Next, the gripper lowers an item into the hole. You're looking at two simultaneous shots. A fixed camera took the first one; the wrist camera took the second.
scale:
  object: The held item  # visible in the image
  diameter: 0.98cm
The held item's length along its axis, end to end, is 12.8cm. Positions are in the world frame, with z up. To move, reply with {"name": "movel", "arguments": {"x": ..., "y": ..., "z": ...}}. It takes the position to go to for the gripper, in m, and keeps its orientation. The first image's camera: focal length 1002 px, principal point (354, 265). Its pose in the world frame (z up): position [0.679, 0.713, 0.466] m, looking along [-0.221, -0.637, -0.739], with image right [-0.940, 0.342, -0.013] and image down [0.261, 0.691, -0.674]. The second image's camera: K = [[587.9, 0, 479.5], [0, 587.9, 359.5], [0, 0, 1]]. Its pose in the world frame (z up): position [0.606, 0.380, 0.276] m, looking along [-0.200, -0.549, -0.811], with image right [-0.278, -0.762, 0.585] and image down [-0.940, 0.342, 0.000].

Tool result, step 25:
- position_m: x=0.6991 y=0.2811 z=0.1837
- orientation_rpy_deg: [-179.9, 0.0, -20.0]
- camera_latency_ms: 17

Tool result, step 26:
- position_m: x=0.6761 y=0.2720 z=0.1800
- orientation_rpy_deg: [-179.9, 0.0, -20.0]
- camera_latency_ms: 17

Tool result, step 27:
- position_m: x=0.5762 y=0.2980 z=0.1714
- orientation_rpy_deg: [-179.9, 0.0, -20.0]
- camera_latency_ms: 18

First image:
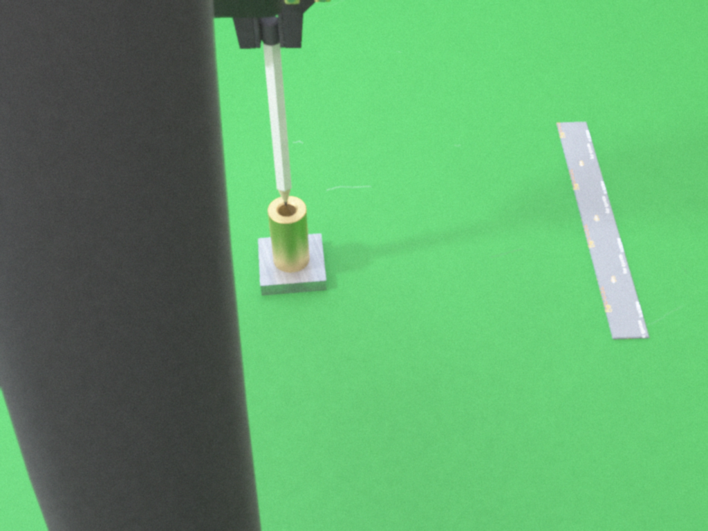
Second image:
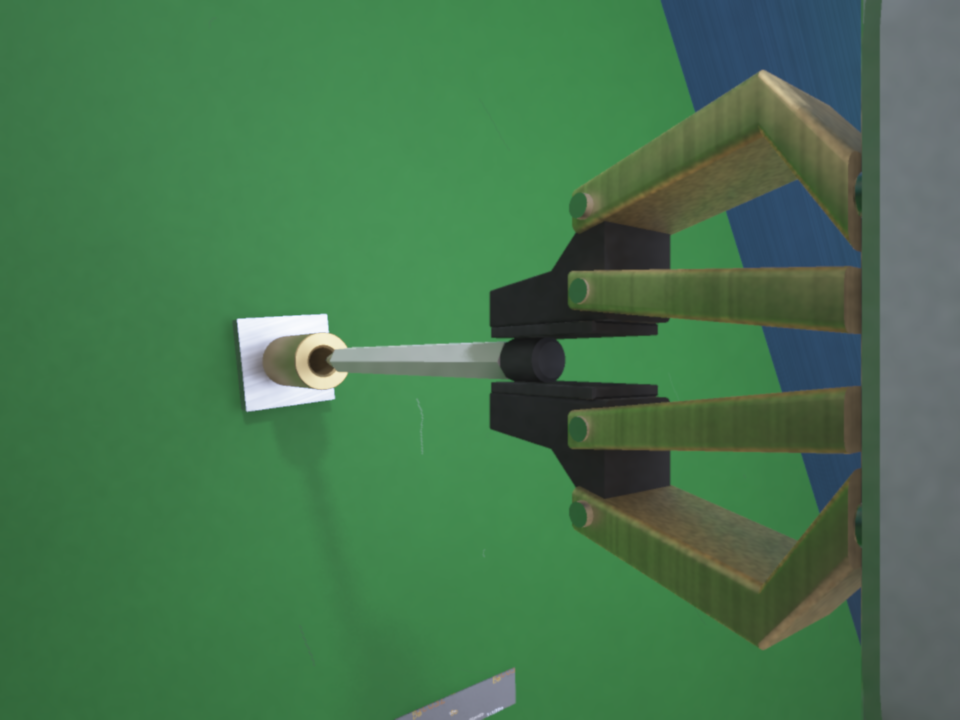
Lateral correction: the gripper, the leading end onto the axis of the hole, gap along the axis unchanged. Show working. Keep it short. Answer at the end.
Now at x=0.5762 y=0.2980 z=0.1714
Move by x=-0.0005 y=0.0000 z=0.0000
x: 0.5762 - 0.0005 = 0.5757
y: 0.2980 + 0.0000 = 0.2980
z: 0.1714 + 0.0000 = 0.1714
So: {"name": "movel", "arguments": {"x": 0.5757, "y": 0.2980, "z": 0.1714}}
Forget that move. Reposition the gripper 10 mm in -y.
{"name": "movel", "arguments": {"x": 0.5762, "y": 0.2880, "z": 0.1714}}
